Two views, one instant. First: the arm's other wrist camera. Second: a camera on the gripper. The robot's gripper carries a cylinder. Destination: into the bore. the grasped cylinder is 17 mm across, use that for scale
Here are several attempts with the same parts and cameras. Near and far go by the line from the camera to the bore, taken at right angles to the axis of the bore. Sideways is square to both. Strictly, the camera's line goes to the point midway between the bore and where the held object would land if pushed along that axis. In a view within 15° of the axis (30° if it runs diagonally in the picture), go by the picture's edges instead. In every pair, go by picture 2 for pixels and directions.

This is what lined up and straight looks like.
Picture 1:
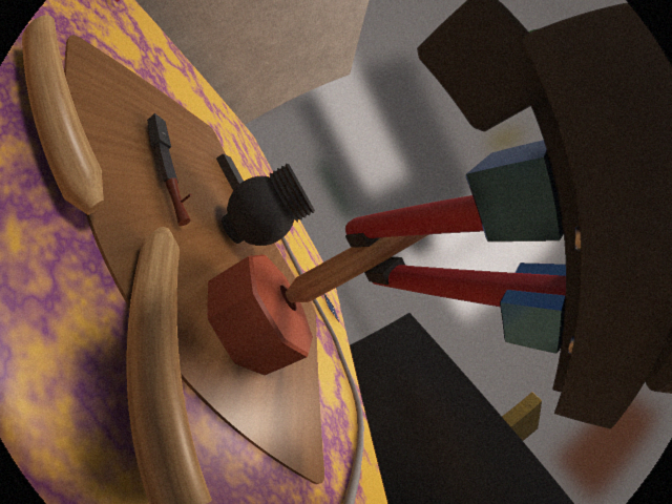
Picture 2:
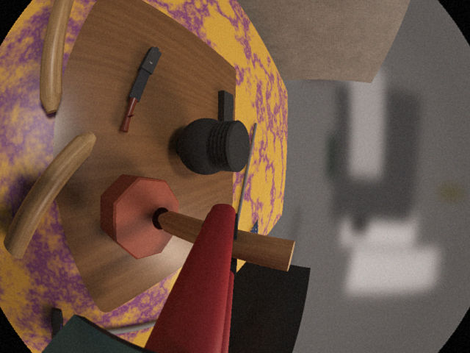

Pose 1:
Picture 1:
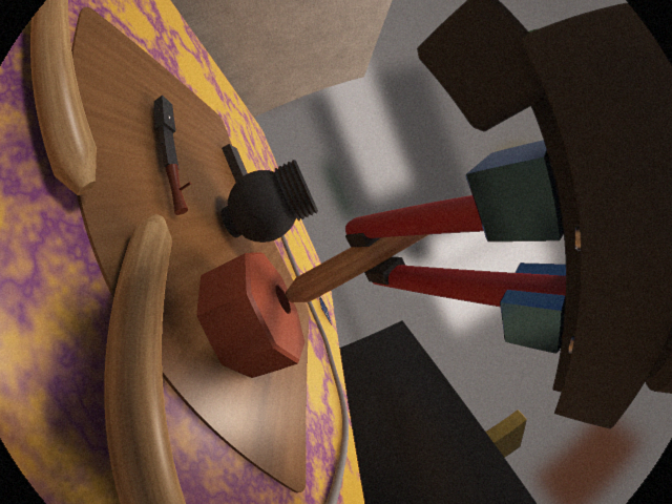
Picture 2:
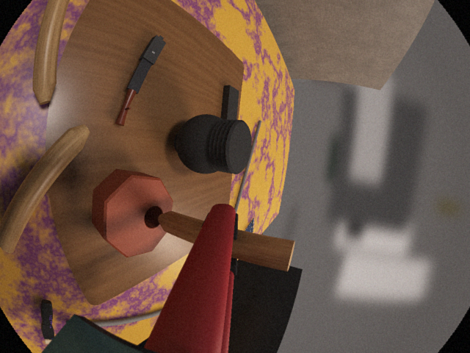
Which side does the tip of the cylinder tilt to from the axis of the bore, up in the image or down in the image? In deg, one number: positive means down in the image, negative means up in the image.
4
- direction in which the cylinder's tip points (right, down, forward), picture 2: [-0.89, -0.08, 0.45]
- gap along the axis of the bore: 2 mm
